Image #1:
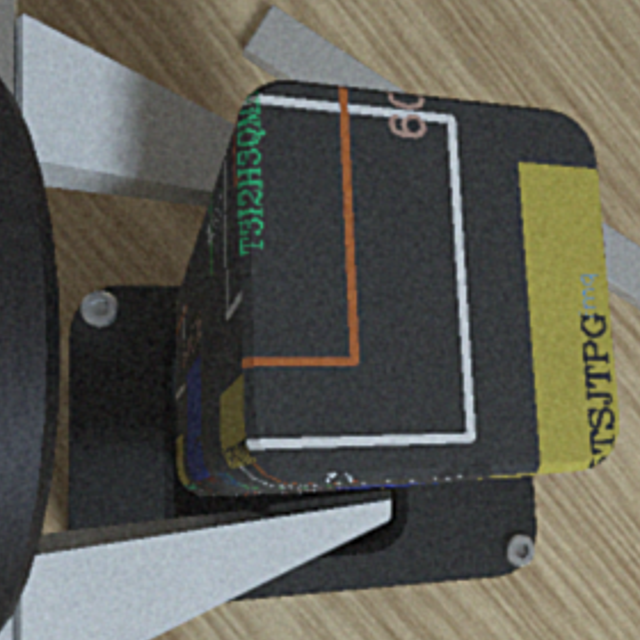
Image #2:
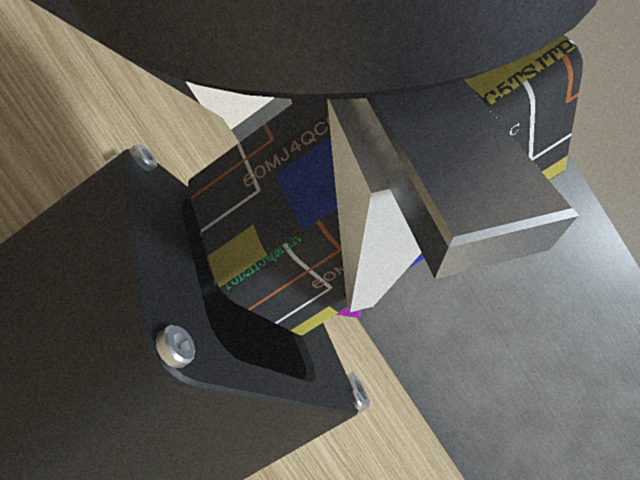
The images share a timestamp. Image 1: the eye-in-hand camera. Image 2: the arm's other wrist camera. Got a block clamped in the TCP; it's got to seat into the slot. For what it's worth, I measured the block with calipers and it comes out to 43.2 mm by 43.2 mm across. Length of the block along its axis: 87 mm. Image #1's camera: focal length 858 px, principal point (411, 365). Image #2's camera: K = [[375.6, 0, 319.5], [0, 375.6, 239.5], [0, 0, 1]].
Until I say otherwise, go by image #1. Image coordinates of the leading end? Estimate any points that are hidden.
(285, 385)
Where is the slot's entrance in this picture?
(290, 435)
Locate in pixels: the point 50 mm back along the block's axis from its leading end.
(350, 340)
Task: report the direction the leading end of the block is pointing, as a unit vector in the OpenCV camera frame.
[-0.33, 0.16, 0.93]
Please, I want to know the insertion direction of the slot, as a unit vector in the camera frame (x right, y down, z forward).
[-0.34, 0.15, 0.93]
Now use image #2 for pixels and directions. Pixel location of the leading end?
(246, 260)
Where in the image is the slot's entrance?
(253, 291)
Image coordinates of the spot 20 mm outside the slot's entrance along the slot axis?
(312, 253)
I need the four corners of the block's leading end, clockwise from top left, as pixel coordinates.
(185, 177), (263, 240), (303, 337), (216, 294)
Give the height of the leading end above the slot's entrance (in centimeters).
0.16 cm
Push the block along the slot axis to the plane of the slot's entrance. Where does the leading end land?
(242, 263)
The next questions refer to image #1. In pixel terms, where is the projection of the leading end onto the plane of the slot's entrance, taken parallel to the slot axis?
(284, 386)
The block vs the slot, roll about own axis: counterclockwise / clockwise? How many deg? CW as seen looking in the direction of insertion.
0 degrees
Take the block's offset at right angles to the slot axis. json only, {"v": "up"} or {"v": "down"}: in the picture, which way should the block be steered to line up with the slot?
{"v": "down"}
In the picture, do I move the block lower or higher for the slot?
Move it lower in the picture.
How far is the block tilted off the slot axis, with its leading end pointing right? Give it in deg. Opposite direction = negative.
0
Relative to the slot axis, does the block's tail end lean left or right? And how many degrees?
0 degrees
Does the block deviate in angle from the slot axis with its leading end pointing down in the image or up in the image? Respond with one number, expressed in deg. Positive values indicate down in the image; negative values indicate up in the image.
0
